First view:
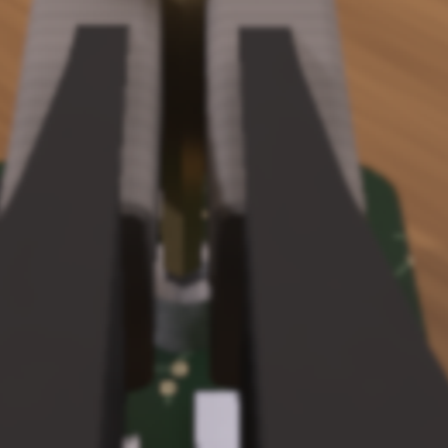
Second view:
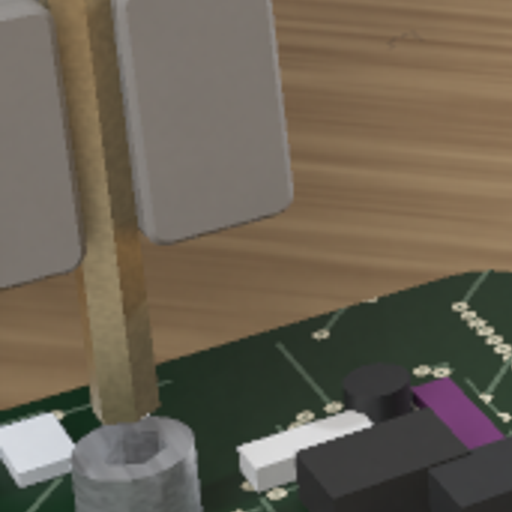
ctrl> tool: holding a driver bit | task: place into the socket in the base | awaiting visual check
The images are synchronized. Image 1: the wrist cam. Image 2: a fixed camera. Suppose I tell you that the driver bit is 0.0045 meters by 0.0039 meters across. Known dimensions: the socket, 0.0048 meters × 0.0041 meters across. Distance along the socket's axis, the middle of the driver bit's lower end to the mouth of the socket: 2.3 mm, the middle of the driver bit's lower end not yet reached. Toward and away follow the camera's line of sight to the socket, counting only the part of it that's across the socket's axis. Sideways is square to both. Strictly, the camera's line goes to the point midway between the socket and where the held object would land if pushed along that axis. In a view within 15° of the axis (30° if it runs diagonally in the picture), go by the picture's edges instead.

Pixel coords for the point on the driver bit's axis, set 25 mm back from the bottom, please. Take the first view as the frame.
[183, 45]
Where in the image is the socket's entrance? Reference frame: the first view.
[184, 270]
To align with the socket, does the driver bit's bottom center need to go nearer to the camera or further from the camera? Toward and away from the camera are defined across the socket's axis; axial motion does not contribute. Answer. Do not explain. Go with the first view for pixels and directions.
Further
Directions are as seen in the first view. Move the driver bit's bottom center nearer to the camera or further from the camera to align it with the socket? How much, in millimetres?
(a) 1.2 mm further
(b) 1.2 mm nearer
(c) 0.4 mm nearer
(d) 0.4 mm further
a
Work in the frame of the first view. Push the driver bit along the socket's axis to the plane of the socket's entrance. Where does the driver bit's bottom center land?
[182, 279]
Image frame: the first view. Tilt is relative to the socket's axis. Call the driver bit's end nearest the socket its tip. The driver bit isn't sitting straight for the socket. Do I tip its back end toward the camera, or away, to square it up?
Away
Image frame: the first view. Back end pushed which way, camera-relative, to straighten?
Away from the camera.
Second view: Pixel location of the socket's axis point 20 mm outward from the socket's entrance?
[102, 193]
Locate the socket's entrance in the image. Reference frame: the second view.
[132, 448]
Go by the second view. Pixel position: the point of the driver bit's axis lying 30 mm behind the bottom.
[77, 16]
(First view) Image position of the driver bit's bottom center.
[182, 260]
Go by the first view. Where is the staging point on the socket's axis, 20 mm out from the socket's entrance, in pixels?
[185, 100]
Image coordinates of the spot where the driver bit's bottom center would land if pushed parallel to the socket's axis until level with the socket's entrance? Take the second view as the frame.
[130, 439]
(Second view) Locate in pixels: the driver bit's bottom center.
[126, 411]
